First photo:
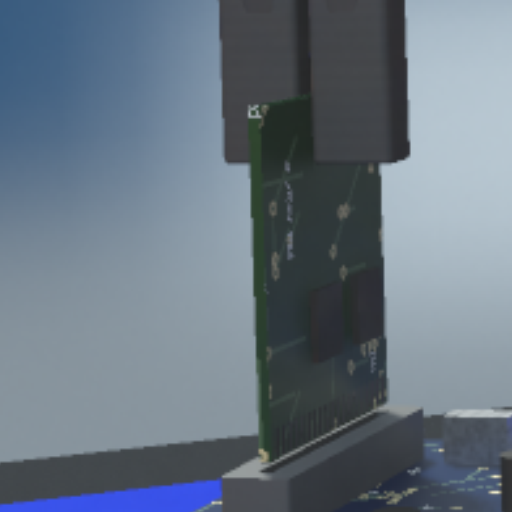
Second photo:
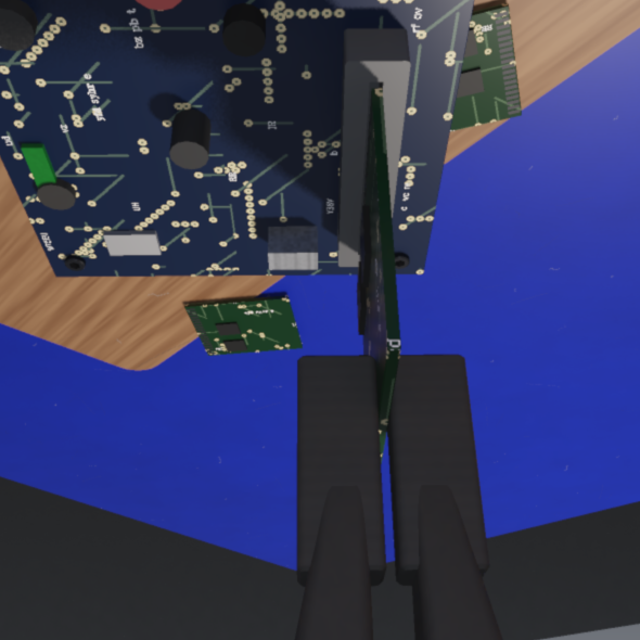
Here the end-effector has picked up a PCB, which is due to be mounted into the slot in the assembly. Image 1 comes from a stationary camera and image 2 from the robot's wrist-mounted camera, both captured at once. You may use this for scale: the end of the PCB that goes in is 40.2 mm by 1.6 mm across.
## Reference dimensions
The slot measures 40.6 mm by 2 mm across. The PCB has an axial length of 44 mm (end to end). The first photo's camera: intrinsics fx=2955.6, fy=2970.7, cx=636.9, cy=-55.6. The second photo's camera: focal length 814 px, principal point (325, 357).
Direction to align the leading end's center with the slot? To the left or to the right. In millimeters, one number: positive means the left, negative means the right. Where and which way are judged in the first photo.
0.0
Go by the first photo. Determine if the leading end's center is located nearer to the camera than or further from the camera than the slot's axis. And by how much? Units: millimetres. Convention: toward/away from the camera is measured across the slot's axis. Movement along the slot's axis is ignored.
Nearer, 0.1 mm
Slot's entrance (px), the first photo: (327, 439)
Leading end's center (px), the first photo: (327, 431)
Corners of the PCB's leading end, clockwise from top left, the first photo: (260, 462), (376, 403), (387, 403), (271, 463)
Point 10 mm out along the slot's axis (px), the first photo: (325, 363)
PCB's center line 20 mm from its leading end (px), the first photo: (321, 278)
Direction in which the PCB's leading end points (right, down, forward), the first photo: [0.03, 1.00, 0.03]
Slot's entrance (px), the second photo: (369, 179)
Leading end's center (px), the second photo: (369, 184)
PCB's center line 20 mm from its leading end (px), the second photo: (374, 282)
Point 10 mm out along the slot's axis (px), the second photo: (371, 226)
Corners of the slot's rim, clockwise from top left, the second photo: (369, 81), (383, 81), (368, 255), (357, 255)
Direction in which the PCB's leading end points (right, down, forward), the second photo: [-0.01, -0.86, 0.51]
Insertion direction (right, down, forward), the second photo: [-0.01, -0.86, 0.51]
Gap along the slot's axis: 1.1 mm
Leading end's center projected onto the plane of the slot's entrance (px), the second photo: (369, 179)
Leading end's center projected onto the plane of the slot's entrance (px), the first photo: (327, 439)
